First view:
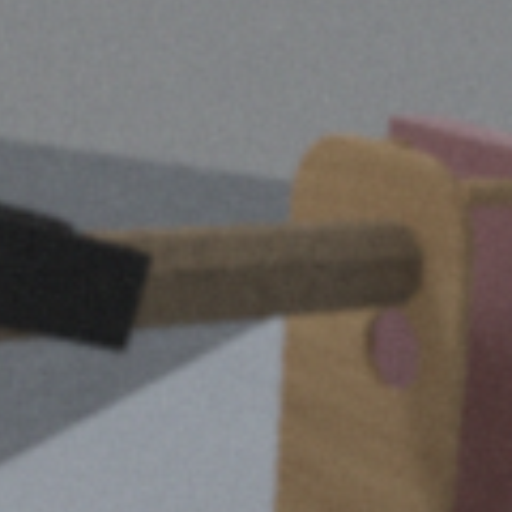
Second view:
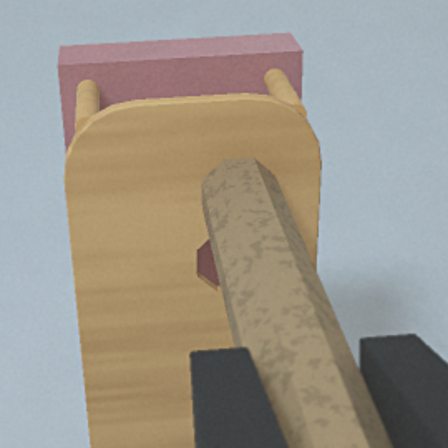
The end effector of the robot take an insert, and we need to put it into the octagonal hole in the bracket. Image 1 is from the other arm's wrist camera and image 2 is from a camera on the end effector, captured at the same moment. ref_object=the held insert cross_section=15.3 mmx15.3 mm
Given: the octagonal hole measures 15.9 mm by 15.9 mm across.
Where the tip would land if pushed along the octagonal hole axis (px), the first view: (400, 262)
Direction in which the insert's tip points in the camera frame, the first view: [0.68, -0.13, 0.72]
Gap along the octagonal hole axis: 1 mm

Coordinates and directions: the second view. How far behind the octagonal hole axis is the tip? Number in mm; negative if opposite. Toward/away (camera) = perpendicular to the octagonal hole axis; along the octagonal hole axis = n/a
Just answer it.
-17

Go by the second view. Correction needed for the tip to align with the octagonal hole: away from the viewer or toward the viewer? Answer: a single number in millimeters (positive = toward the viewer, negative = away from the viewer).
-17
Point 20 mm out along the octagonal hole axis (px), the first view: (303, 361)
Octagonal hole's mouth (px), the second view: (233, 261)
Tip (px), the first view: (396, 262)
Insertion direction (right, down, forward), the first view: [0.68, -0.14, 0.72]
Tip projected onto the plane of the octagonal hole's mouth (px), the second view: (237, 189)
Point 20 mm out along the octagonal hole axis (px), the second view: (248, 316)
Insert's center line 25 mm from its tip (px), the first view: (283, 269)
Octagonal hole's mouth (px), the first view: (390, 351)
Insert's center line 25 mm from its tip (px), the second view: (259, 255)

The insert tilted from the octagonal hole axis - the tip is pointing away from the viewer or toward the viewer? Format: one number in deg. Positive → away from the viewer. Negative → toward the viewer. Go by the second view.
0
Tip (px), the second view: (238, 192)
